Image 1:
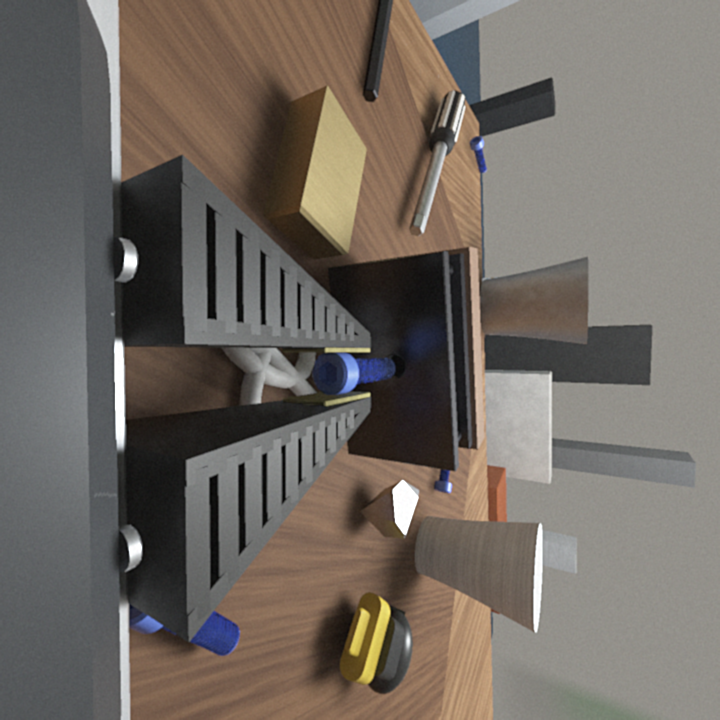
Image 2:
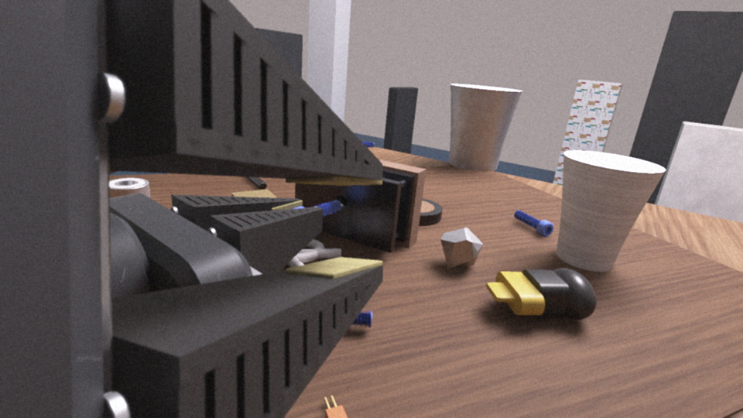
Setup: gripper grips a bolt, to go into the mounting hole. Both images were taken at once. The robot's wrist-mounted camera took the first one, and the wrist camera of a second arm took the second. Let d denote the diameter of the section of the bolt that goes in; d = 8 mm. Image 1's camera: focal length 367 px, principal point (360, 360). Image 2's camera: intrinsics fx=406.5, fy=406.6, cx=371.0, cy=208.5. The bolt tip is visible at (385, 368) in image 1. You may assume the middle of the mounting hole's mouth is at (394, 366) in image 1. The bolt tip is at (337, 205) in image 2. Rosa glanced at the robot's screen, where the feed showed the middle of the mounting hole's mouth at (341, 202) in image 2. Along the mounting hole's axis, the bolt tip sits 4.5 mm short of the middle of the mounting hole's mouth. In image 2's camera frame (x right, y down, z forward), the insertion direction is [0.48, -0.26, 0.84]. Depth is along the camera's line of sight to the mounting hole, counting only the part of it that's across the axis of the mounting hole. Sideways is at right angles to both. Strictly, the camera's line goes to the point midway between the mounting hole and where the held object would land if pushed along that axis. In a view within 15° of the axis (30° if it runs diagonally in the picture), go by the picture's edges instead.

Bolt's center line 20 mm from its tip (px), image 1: (357, 371)
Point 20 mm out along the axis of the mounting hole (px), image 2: (323, 210)
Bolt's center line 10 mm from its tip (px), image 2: (326, 209)
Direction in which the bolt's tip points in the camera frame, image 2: [0.64, -0.22, 0.74]
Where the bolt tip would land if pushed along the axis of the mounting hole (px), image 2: (340, 204)
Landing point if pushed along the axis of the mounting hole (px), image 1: (391, 365)

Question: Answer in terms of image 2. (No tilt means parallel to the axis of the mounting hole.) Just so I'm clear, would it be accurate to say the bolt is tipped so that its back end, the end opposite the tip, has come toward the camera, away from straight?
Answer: No

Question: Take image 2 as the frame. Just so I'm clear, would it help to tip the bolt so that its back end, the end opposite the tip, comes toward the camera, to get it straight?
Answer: Yes

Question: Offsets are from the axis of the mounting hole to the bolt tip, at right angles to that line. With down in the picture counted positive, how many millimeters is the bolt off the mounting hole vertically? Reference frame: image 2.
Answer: 1.1 mm

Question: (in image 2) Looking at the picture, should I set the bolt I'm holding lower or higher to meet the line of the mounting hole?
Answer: higher

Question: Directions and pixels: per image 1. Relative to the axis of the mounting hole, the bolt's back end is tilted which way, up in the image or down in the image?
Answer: Up
